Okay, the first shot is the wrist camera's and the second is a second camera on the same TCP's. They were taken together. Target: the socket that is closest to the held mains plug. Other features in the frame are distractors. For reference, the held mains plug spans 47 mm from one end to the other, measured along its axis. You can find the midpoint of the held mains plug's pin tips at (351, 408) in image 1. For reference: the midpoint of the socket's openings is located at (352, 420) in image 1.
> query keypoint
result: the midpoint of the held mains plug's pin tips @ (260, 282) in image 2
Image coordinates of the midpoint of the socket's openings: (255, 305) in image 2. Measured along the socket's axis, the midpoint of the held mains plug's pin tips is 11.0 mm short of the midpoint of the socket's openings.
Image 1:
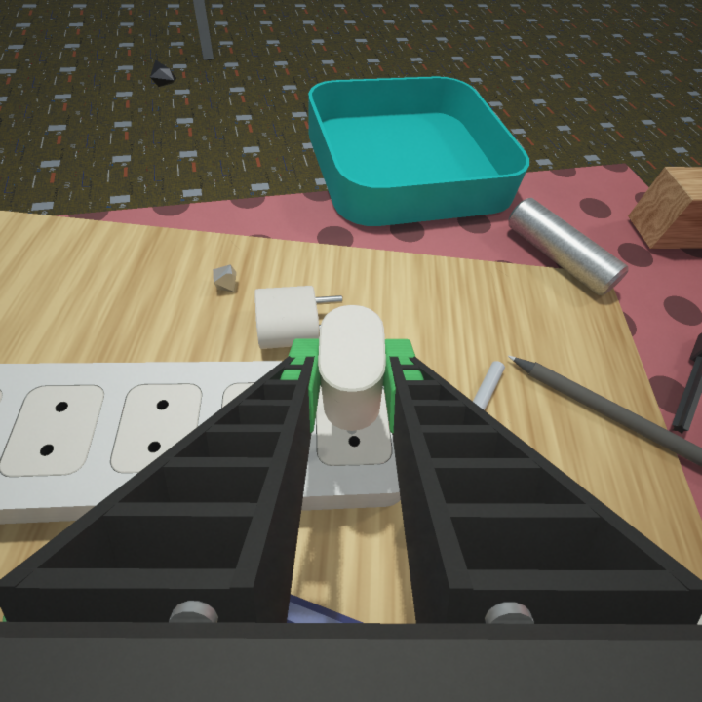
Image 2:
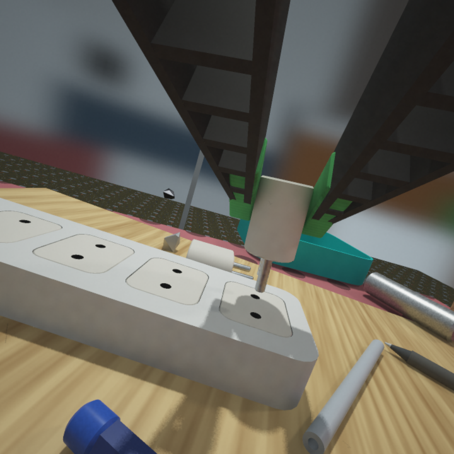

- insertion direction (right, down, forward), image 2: [-0.29, 0.93, 0.20]
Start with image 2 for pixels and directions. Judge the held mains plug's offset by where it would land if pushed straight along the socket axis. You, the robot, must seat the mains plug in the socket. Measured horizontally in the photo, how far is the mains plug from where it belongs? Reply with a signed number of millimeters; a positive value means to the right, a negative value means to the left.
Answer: -1.4 mm
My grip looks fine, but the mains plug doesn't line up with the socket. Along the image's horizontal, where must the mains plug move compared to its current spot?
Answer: To the right of it.
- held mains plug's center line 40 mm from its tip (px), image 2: (282, 197)
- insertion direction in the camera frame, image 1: [-0.08, 0.56, 0.83]
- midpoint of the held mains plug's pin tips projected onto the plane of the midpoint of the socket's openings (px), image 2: (252, 303)
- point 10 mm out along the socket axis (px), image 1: (354, 410)
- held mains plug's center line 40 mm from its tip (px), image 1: (351, 356)
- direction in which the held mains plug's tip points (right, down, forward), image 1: [0.00, 0.56, 0.83]
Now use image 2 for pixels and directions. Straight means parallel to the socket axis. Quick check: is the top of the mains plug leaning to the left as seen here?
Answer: Yes.
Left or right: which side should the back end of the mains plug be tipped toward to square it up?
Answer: Right
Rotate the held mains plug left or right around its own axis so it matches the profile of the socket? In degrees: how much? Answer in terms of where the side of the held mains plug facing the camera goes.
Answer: right, 3.8°
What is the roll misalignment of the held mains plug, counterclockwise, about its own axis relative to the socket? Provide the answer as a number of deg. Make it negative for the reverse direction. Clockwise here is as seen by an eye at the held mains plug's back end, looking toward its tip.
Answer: -3.8
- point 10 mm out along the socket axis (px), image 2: (262, 286)
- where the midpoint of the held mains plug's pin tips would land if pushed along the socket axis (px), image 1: (349, 419)
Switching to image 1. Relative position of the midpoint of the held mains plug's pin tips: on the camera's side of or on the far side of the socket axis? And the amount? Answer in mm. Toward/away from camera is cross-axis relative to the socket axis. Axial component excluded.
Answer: far side, 0.2 mm
